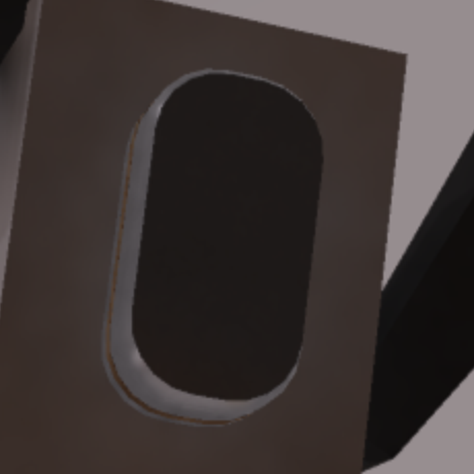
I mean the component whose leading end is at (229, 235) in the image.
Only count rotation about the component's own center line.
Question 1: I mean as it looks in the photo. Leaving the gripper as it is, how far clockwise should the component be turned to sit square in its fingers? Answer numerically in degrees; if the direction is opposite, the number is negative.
+24

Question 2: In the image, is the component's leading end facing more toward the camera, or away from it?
toward

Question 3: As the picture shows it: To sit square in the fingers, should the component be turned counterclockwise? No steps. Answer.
no

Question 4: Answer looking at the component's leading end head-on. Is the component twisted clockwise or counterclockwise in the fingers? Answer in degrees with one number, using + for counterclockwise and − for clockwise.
+24

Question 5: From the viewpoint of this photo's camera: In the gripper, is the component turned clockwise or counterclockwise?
counterclockwise
